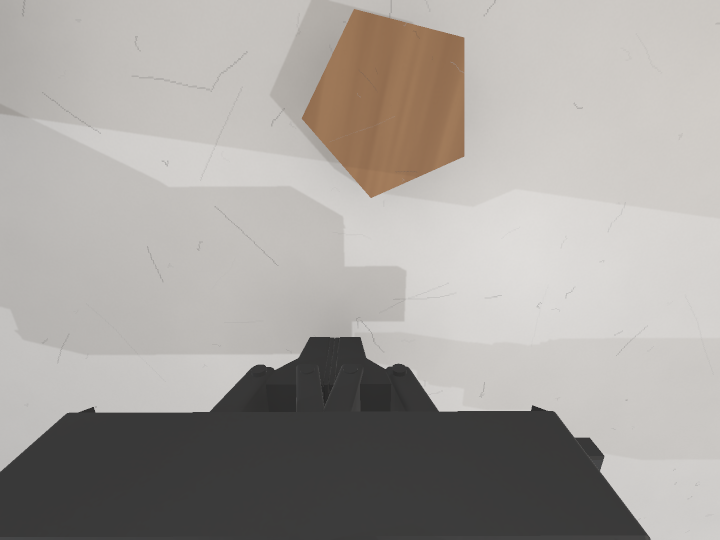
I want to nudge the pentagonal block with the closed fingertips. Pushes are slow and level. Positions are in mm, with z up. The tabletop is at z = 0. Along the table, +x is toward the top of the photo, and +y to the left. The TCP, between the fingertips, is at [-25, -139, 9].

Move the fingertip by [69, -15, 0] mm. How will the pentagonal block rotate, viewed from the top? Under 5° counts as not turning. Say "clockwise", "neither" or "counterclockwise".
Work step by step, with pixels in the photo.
The push goes from [335, 351] to [377, 165].
In the photo, it goes mostly up.
The center of mass is at [388, 112].
The push's line passes through the center of mass.
Pushing up, through the center of mass, slides it with almost no turn.
Answer: neither
